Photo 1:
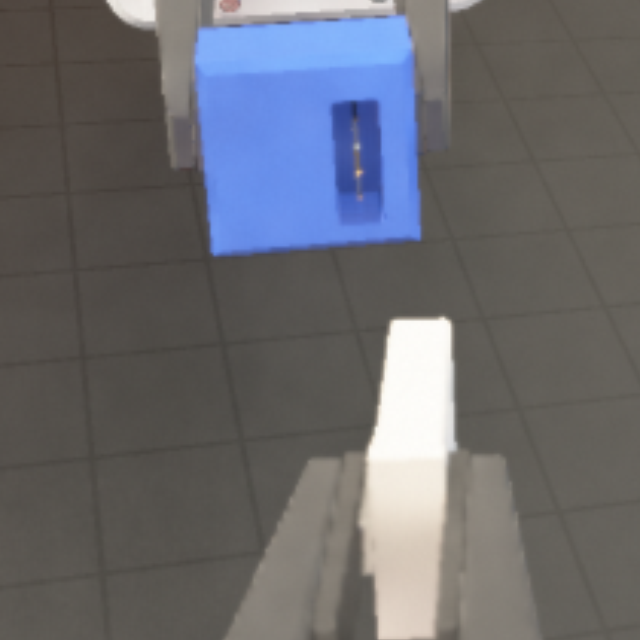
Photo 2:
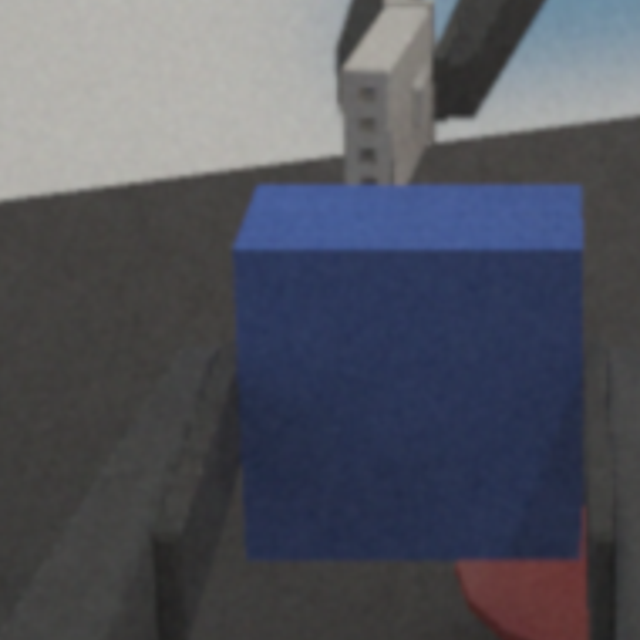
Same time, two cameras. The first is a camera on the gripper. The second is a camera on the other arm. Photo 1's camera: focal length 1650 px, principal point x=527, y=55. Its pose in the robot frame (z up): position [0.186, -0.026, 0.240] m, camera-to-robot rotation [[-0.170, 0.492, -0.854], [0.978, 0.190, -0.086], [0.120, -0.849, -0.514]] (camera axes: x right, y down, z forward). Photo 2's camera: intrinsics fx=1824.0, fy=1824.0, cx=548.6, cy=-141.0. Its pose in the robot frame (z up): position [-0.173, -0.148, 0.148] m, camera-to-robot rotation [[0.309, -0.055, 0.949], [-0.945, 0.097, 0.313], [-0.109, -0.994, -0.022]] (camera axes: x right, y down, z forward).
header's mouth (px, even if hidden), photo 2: x=354, y=338
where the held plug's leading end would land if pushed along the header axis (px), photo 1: x=390, y=179
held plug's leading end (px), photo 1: x=423, y=394
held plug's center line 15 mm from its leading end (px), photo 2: x=391, y=100

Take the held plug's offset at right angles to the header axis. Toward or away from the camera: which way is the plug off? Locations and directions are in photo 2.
Away from the camera

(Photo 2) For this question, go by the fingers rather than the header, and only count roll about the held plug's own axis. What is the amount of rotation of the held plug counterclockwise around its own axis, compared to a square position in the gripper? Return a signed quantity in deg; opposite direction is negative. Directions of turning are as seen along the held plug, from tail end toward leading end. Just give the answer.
0.0

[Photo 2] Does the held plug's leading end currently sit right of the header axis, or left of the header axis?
left
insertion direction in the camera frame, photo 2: [0.00, 0.22, -0.97]

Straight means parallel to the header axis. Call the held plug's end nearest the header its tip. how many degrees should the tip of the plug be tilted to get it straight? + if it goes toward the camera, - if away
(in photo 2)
+2.3°

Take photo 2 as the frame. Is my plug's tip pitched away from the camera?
Yes.
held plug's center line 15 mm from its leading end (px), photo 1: x=417, y=470
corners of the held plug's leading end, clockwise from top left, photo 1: x=390, y=318, x=450, y=317, x=455, y=467, x=398, y=468
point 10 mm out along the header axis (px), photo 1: x=361, y=192
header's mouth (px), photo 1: x=358, y=163
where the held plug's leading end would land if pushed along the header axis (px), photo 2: x=309, y=364

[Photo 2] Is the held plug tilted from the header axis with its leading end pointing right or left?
left

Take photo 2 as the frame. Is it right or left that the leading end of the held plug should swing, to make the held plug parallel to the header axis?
right

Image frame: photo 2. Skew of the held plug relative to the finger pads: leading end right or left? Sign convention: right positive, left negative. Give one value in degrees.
0.0
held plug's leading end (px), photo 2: x=367, y=140
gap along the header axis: 59.7 mm
